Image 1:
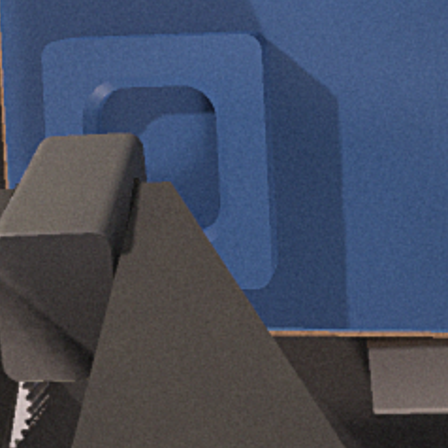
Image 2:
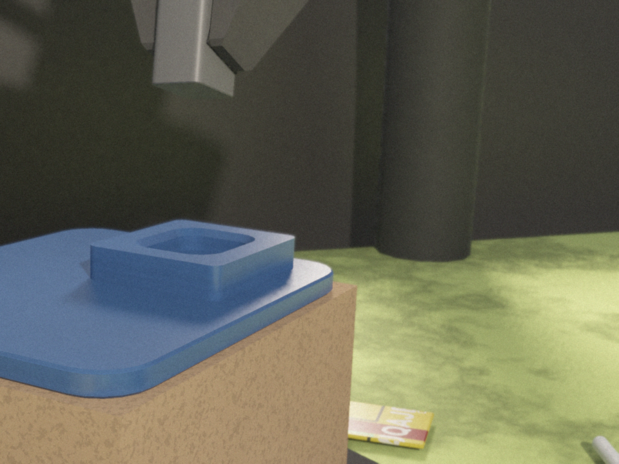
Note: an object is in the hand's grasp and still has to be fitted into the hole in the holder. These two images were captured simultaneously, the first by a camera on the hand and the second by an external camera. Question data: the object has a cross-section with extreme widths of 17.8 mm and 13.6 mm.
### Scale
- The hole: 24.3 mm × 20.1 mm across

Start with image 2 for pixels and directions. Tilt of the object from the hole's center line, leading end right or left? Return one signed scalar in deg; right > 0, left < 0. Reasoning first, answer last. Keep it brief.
Leading end at (193, 91)
20 mm back along its center line: (199, 8)
If it were straight, that would be at (195, 5)
The difference has a component of 4.1 px right
At about 4.25 px/mm, that's 4.1 / 4.25 = 1.0 mm
Its rear end leans asin(1.0 / 20) = 3° that way, so its leading end points left
Final answer: -3
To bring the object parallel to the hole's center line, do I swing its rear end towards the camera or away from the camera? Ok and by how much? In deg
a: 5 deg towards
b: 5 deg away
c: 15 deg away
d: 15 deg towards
d
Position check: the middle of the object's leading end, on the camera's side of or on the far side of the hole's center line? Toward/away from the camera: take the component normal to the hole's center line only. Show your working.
Image 2: leading end at (193, 91), hole at (196, 240)
Image 1: leading end at (96, 198), hole at (154, 163)
Let g be the gap along the axis, d the offset away from image 2's camera, and s the offset to the right in image 2
s ≈ -1.7 mm
In image 2 it looks 35.5 mm out along the axis: 0.98 g + 0.21 d = 35.5
In image 1 it looks -1.1 mm across the axis (down is positive): 1.0 d - 0.06 s = -1.1
Solving: g = 36.5 mm, d = -1.2 mm
Final answer: Camera's side
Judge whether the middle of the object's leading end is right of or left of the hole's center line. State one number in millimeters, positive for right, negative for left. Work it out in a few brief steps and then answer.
Leading end at (193, 91), hole at (196, 240)
Gap along the axis ≈ 36.6 mm
Pushed straight in, it lands at (189, 241)
Its miss has a component of 7.0 px left
Scale that way ≈ 4.08 px/mm
Offset = 7.0 / 4.08 = 1.7 mm
Final answer: -1.7
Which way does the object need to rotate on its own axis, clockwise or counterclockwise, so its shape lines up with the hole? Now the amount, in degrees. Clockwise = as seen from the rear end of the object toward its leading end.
0 deg
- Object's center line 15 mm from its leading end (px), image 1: (75, 255)
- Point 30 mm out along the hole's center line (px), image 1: (104, 202)
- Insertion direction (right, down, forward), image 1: [0.18, -0.02, 0.98]
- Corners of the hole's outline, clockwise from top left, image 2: (134, 243), (188, 227), (255, 237), (205, 255)
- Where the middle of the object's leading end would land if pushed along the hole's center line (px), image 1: (159, 151)
